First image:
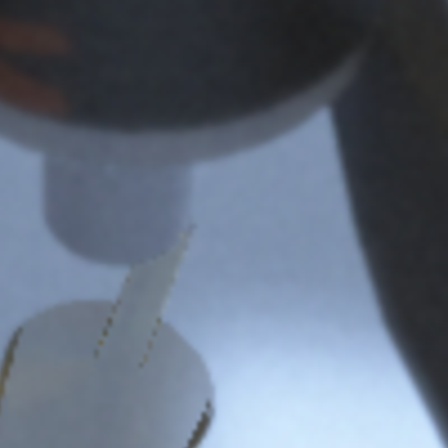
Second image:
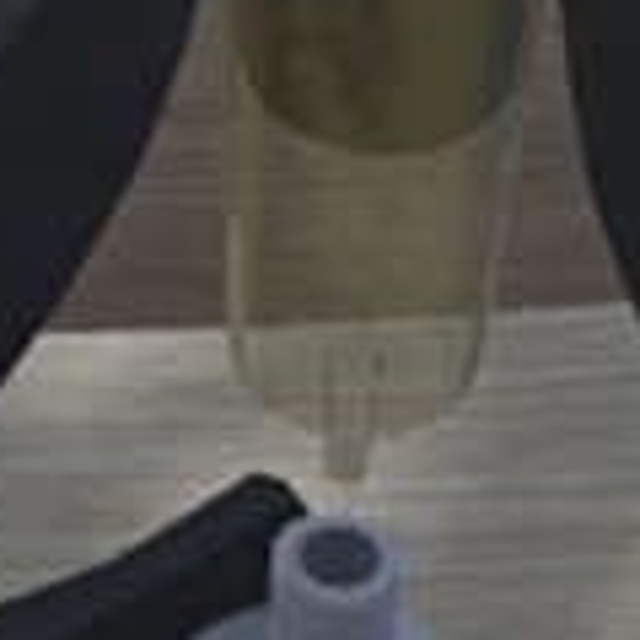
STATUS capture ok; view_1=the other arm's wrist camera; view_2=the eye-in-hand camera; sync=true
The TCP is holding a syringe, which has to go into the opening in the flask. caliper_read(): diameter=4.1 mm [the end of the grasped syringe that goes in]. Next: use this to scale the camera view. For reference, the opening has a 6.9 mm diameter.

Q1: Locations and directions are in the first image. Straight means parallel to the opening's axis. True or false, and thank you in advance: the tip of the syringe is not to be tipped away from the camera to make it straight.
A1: True
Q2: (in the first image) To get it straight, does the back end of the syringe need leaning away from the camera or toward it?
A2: Away from the camera
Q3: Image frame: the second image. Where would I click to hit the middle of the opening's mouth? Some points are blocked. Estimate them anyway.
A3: [339, 556]
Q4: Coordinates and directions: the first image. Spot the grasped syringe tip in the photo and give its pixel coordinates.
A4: [173, 221]
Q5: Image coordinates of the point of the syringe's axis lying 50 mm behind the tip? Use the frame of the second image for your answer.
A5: [376, 69]
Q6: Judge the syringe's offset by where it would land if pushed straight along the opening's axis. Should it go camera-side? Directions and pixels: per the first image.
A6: Yes.
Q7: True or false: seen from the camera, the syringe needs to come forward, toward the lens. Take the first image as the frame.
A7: True
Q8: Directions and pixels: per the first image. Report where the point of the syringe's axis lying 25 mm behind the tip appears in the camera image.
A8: [100, 408]
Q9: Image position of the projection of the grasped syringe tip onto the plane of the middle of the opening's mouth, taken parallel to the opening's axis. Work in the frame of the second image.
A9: [342, 511]
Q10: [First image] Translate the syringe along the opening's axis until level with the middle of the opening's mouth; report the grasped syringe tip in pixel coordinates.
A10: [177, 181]
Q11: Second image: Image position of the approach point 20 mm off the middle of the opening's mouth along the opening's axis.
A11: [354, 388]
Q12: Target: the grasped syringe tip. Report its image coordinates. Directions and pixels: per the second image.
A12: [345, 471]
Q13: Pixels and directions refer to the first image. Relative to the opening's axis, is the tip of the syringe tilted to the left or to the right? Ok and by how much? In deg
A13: Right, 10.8 degrees
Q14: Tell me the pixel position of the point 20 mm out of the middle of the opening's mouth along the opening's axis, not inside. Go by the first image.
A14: [108, 348]
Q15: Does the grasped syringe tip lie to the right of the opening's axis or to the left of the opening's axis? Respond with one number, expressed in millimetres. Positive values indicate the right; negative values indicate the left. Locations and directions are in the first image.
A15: 4
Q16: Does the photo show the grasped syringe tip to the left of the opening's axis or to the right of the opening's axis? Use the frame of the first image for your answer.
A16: Right
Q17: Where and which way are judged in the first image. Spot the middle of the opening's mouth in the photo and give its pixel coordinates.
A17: [116, 207]
